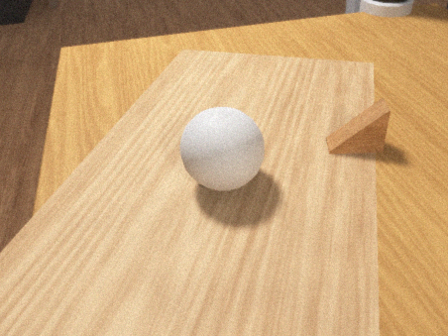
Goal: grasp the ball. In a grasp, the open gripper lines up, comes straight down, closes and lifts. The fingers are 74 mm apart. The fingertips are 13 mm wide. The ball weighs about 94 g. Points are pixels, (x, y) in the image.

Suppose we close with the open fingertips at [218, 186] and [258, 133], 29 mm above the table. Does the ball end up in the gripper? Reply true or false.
true
